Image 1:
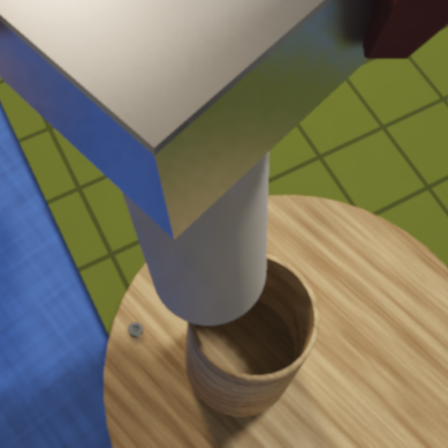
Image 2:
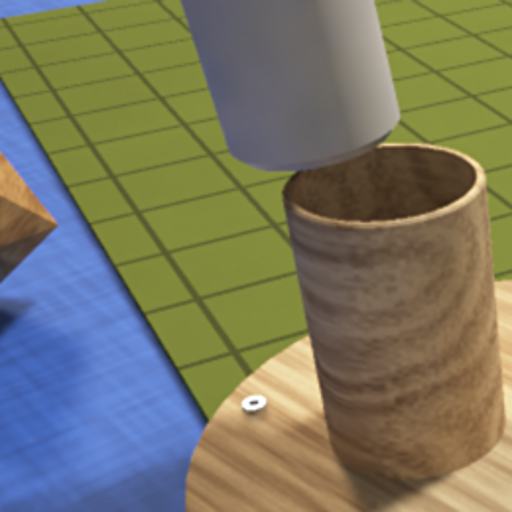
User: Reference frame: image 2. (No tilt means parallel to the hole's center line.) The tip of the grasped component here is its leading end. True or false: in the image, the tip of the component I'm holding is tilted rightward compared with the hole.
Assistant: True
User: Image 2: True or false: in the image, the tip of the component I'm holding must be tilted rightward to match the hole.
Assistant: False
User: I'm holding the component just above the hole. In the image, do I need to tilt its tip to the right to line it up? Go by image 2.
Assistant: No
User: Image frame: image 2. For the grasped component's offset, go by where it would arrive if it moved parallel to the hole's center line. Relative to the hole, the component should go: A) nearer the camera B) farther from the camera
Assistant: A
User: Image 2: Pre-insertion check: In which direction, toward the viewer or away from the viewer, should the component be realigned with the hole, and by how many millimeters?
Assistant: Toward the viewer, 10.9 mm
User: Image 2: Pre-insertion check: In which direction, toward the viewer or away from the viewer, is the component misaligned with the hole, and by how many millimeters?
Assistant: Away from the viewer, 10.9 mm
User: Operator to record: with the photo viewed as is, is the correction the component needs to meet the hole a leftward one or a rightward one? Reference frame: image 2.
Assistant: Rightward
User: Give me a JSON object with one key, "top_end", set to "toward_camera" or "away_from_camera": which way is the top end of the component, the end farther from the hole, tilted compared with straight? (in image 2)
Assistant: {"top_end": "away_from_camera"}
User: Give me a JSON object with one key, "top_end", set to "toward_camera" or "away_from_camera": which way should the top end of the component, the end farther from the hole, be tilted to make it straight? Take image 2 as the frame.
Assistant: {"top_end": "toward_camera"}
